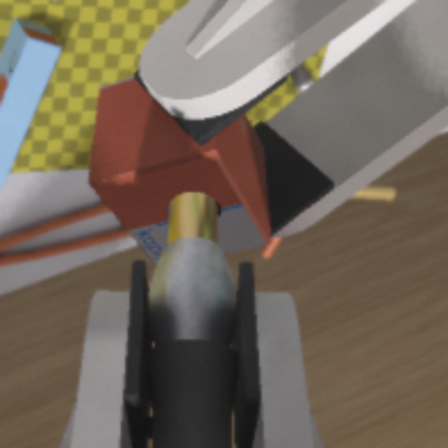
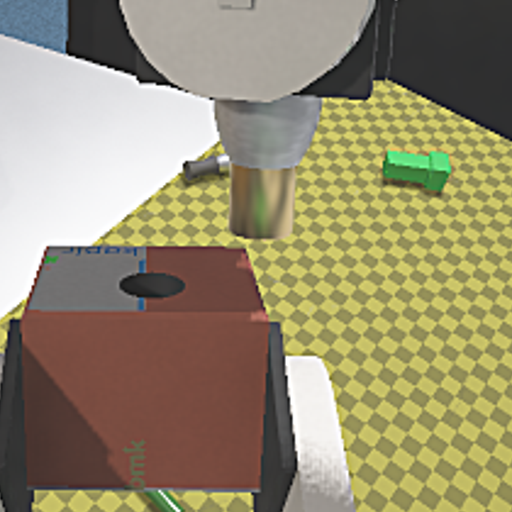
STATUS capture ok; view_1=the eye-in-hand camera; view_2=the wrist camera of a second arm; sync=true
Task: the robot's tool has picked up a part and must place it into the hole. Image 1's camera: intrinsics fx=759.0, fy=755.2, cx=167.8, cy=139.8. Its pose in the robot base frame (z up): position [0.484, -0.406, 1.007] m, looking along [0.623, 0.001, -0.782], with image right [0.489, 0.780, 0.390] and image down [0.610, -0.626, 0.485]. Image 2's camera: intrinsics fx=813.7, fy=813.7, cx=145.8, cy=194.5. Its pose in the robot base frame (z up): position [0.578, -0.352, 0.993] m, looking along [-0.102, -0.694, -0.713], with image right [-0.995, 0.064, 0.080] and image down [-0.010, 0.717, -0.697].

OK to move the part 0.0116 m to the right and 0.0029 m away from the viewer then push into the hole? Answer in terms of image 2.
No. That move goes the wrong way. Shift the part 0.0116 m to the left and 0.0029 m away from the viewer. Then slide it straight in.
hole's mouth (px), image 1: [198, 210]
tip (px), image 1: [193, 206]
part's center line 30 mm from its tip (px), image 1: [192, 417]
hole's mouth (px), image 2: [152, 285]
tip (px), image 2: [260, 230]
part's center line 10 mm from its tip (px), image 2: [265, 138]
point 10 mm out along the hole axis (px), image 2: [153, 200]
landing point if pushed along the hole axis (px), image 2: [256, 299]
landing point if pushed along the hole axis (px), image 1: [193, 162]
